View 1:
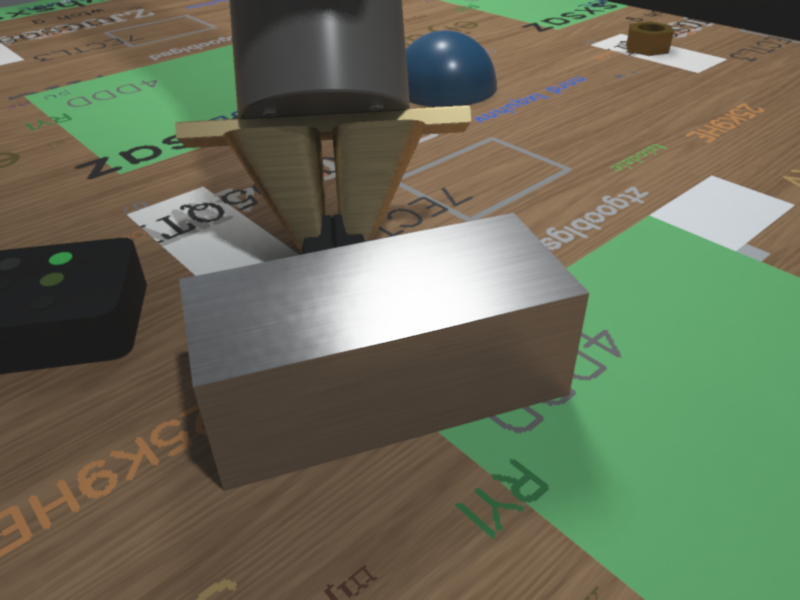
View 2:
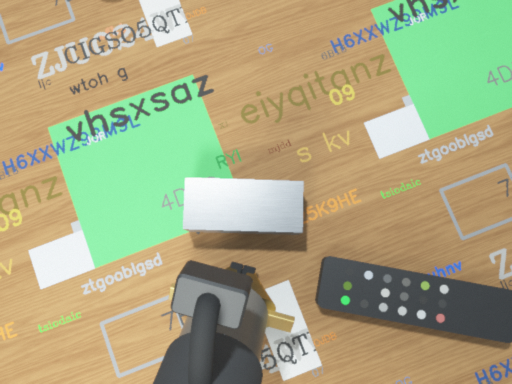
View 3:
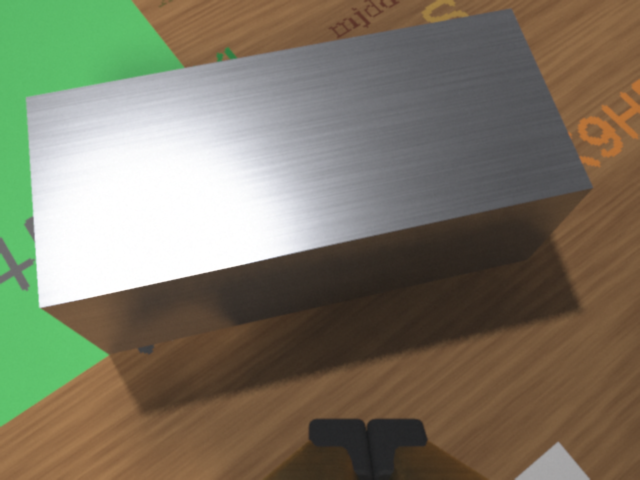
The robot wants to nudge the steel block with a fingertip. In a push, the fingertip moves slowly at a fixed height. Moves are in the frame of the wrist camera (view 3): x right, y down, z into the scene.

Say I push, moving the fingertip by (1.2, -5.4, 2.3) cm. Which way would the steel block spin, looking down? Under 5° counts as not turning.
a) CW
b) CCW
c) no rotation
b

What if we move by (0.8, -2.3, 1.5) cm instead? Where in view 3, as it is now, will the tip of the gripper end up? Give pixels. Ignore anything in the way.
(394, 319)
